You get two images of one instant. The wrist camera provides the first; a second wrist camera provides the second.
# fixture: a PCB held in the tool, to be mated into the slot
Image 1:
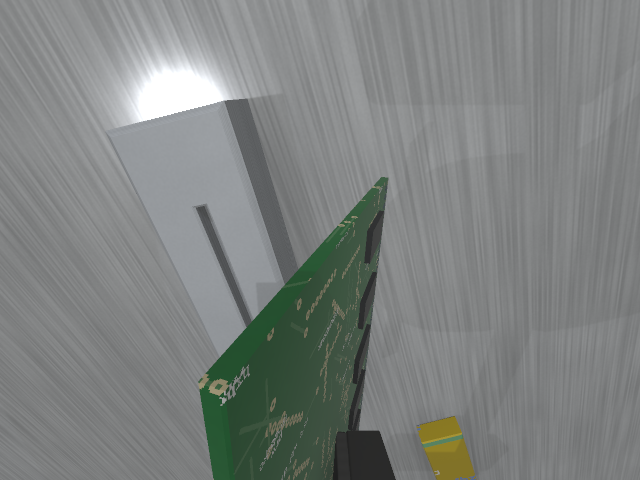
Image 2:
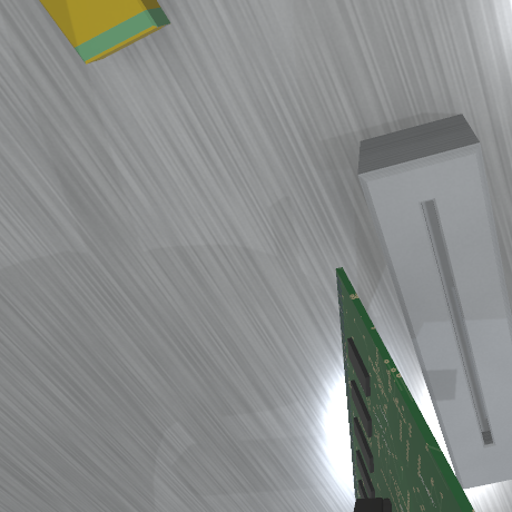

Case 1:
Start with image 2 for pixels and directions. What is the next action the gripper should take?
Tilt the PCB's tail end 19 degrees left and 5 degrees towards the camera, pivoting on its leading end. Roll it 14 degrees counterclockwise, as seen from its tail end. Shift the PCB 34.3 mm right and 8.3 mm towards the camera. Then slide it straight in.
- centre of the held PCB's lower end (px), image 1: [366, 342]
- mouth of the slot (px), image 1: [256, 341]
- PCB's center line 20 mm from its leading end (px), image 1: [349, 399]
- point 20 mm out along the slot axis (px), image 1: [242, 395]
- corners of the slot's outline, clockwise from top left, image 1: [196, 212], [207, 209], [296, 428], [289, 429]
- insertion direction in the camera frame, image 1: [-0.01, -0.43, 0.90]
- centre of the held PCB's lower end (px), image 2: [349, 402]
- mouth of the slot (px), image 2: [463, 343]
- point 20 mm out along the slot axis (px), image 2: [475, 395]
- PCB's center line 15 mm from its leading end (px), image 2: [366, 445]
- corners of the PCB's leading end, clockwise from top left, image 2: [336, 276], [342, 274], [358, 490], [354, 492]
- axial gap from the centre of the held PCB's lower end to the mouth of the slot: 10.7 mm
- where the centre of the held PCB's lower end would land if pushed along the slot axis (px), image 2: [351, 374]
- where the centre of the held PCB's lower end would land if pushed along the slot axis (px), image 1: [361, 317]
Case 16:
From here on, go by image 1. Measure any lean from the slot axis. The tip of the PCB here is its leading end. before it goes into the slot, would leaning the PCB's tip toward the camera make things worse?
no
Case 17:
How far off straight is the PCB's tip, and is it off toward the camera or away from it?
3°, away from the camera
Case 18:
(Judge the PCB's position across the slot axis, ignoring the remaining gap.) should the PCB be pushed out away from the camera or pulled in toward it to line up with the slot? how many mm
pushed out away from the camera, 11.2 mm
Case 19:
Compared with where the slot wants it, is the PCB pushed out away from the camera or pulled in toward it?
Pulled in
